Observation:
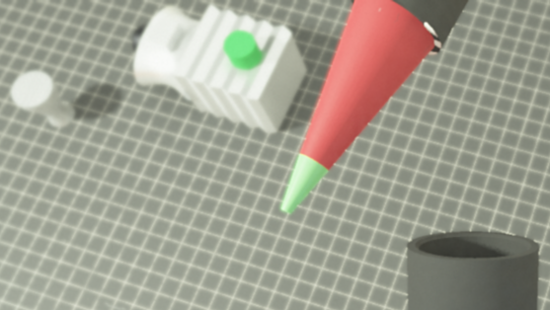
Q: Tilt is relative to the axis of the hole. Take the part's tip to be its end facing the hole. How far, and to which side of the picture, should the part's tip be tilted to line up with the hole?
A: 30.4° to the right

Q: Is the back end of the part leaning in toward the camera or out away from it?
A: away

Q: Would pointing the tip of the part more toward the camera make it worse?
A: Yes

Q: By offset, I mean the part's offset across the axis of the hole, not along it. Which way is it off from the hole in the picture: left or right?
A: Left

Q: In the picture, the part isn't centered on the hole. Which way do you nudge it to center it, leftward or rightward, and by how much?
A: Rightward, 26.9 mm

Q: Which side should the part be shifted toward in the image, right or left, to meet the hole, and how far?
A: Right, 26.9 mm
